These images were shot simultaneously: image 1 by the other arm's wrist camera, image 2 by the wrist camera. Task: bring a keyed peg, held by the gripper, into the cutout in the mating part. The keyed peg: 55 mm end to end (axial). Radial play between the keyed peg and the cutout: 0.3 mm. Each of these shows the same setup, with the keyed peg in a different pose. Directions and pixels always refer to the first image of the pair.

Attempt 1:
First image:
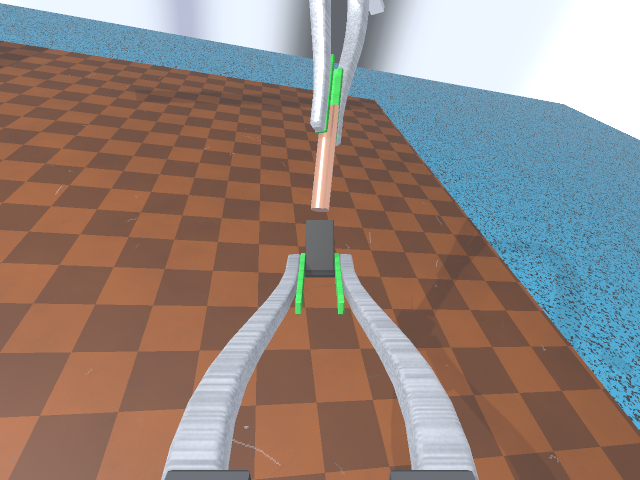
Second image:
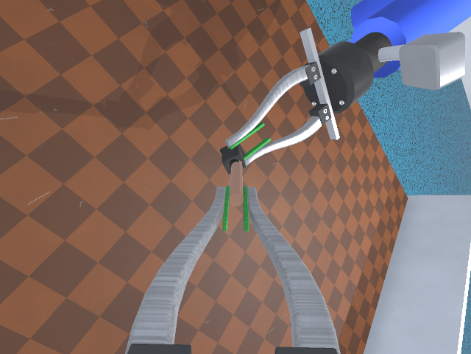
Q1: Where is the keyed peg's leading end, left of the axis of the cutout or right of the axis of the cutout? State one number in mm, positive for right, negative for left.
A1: -0.1

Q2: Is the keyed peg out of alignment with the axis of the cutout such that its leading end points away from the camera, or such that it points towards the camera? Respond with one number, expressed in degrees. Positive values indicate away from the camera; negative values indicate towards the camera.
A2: -2

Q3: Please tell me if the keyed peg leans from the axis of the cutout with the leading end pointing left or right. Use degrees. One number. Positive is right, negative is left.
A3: -6

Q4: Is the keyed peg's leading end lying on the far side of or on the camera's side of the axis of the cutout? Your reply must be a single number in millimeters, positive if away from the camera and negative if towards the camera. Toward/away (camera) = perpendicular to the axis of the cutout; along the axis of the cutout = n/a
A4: -2.1

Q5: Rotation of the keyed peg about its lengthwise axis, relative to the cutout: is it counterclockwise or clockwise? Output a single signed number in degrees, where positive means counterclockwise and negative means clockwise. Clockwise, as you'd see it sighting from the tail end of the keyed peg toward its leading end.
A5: 33
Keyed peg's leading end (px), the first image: (319, 210)
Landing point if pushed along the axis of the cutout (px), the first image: (319, 221)
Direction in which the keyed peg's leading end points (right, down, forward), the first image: [-0.10, 0.99, -0.12]

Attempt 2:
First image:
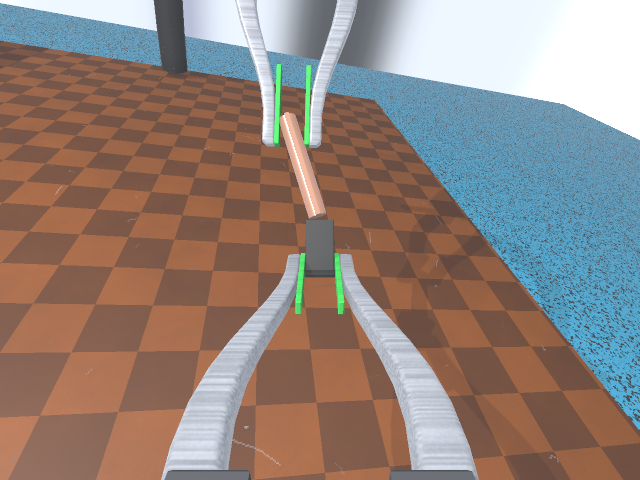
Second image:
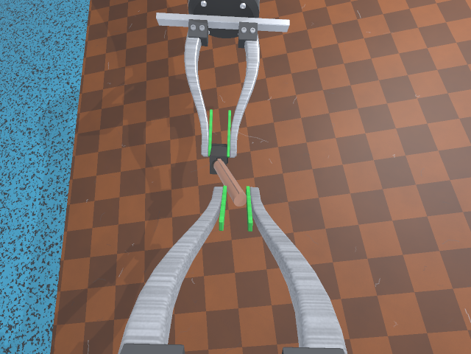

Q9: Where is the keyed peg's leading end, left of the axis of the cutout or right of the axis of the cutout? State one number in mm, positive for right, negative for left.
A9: -1.1

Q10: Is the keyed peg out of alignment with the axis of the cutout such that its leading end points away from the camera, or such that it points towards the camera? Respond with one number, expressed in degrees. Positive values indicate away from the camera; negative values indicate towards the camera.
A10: -1

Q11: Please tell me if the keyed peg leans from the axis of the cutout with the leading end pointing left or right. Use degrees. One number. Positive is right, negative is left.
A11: 17

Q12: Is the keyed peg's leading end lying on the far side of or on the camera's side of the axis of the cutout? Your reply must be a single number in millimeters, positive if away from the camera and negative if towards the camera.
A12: -1.3

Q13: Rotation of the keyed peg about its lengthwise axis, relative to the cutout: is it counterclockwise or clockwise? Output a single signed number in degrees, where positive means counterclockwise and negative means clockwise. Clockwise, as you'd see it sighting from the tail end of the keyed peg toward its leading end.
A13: 2
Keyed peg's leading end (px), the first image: (317, 216)
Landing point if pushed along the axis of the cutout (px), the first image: (317, 221)
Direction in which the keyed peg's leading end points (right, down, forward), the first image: [0.30, 0.95, -0.10]

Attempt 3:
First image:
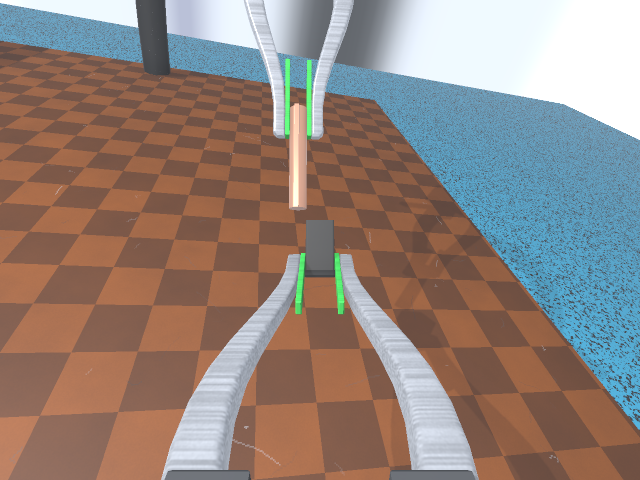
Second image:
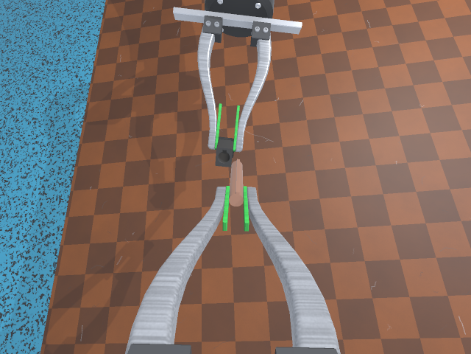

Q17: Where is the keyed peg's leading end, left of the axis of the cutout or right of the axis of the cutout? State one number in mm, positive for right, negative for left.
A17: -11.7

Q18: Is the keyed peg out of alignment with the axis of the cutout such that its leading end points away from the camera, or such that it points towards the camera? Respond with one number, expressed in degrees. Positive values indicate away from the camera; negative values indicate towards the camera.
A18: -1

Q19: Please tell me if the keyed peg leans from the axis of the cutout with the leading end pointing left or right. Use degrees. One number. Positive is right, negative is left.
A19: 0

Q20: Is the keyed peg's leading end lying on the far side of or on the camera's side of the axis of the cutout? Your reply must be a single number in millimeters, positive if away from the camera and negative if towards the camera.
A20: 3.7

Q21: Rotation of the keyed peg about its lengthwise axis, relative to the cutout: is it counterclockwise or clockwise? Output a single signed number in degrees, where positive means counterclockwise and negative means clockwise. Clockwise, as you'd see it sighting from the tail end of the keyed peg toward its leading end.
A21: -5
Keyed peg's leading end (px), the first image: (297, 208)
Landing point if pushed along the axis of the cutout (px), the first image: (297, 223)
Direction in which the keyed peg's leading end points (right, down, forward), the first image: [0.00, 1.00, -0.10]

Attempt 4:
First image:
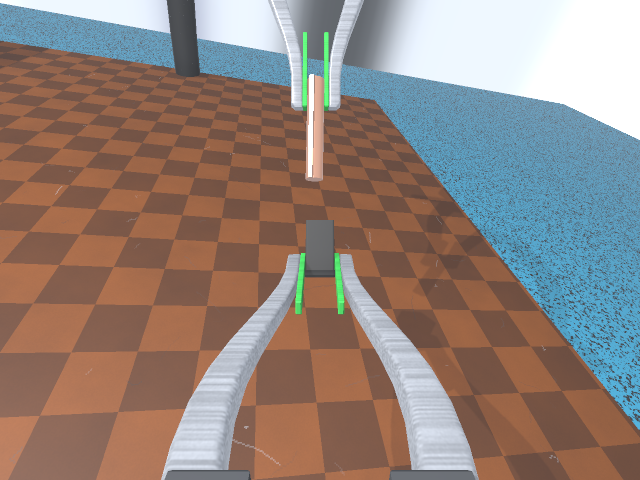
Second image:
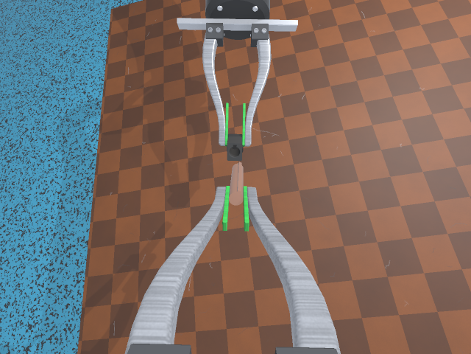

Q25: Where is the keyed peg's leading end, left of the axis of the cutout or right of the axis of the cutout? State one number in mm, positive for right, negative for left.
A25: -3.1

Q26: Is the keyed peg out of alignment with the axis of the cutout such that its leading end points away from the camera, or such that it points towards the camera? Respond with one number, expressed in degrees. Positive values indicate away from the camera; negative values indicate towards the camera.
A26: 2

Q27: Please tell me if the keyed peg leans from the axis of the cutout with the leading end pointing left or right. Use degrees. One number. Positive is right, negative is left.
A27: -1

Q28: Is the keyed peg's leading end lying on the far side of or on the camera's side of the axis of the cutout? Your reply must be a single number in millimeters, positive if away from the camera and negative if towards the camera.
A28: 6.3

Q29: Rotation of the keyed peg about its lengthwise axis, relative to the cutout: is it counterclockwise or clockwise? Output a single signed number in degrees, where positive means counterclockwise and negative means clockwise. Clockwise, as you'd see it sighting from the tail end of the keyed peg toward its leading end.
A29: -21
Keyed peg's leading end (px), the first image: (314, 179)
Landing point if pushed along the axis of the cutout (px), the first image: (314, 223)
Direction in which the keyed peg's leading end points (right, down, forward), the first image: [-0.02, 1.00, -0.04]

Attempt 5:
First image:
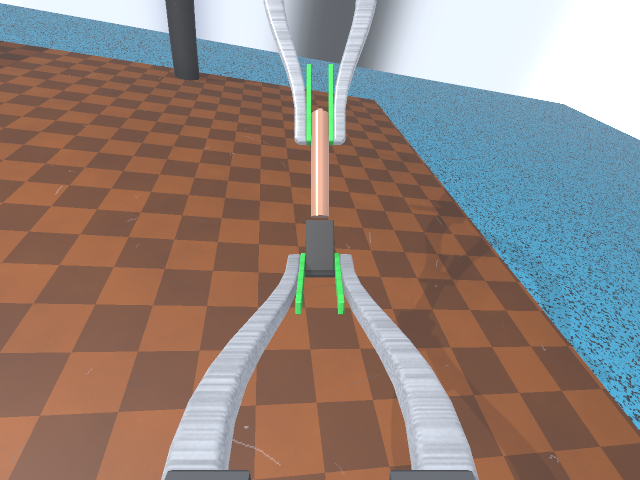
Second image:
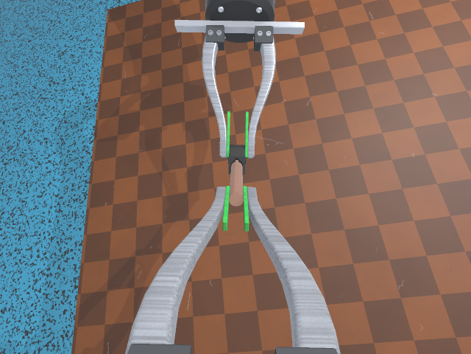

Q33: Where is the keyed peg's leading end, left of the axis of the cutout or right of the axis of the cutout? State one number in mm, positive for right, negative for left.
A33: 0.0

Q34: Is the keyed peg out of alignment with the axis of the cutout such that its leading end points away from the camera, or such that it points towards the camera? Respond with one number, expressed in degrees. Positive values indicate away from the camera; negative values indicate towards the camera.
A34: 0

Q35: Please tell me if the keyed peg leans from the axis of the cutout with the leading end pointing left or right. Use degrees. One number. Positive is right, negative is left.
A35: 0

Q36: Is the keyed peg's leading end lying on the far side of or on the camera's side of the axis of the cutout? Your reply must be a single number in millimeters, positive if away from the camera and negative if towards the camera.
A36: 0.0

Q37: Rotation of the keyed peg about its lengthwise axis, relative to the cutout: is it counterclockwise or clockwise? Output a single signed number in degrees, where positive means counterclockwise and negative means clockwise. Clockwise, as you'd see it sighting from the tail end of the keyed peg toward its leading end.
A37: 0
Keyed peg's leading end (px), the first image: (319, 216)
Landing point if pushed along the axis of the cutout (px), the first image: (319, 222)
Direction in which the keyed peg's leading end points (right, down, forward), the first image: [0.00, 1.00, -0.09]

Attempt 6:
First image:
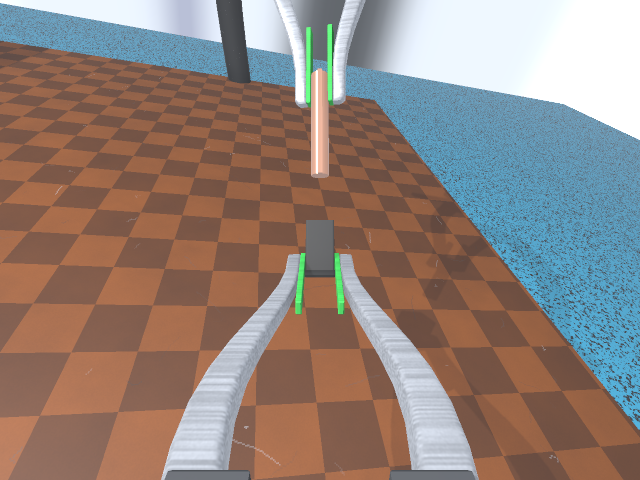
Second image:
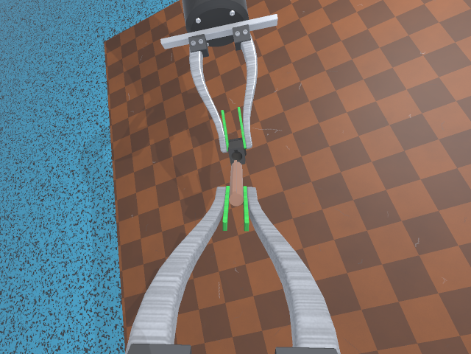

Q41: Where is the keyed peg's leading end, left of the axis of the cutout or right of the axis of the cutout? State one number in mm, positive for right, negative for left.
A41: 0.0

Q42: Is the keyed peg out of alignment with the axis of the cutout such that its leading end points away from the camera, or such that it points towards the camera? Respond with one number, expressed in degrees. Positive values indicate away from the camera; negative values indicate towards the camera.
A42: 0

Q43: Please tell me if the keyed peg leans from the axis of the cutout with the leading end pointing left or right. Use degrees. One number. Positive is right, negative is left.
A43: 0

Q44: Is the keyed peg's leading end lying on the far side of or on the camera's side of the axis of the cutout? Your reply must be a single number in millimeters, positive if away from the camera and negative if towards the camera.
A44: 0.1

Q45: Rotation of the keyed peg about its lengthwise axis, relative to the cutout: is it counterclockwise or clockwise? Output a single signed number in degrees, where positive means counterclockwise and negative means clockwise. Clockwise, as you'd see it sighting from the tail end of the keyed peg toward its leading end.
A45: 0
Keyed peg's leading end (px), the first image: (320, 175)
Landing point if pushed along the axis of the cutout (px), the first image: (320, 222)
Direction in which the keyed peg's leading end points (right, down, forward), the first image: [0.00, 1.00, -0.08]
